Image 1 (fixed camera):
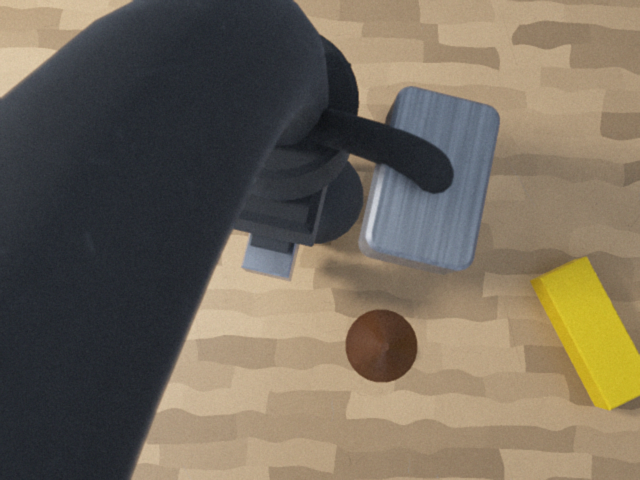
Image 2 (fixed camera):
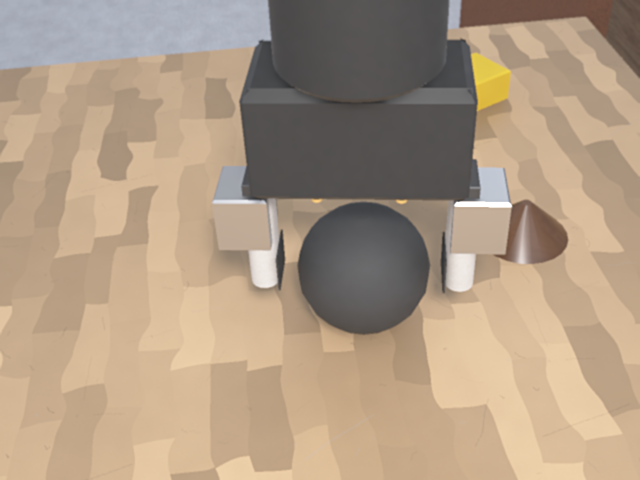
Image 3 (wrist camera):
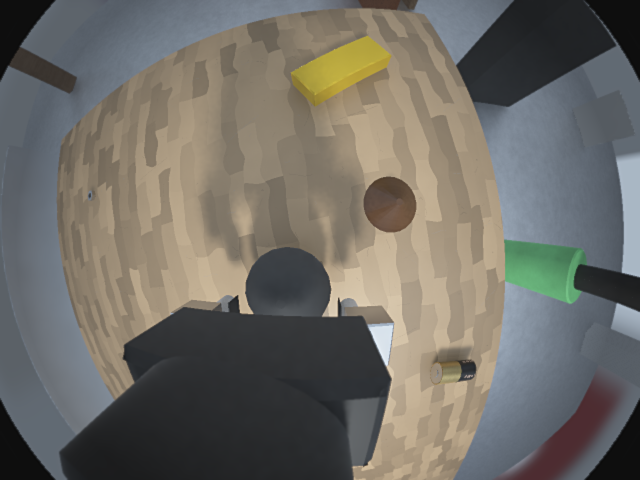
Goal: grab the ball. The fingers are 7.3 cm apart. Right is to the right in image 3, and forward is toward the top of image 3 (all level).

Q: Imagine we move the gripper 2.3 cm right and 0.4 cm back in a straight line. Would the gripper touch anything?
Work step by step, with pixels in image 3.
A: Path of the gripper's tip: (287, 310) to (318, 316)
Height above the table: 3.9 cm to 3.9 cm
After 0.7 cm, a finger hits the ball at (247, 297).
Answer: Yes.
